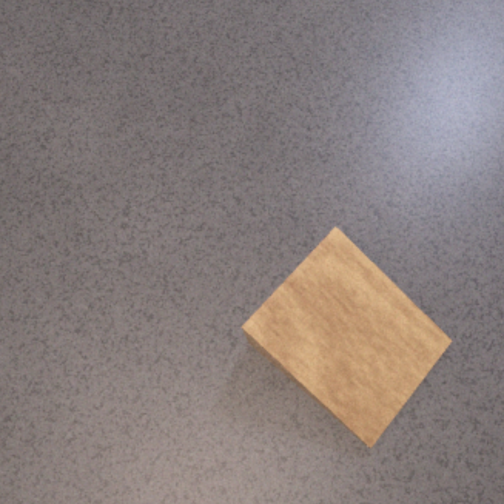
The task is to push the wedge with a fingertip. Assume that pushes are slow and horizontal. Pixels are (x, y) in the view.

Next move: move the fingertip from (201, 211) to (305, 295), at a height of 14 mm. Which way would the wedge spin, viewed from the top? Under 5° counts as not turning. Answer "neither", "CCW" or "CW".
neither
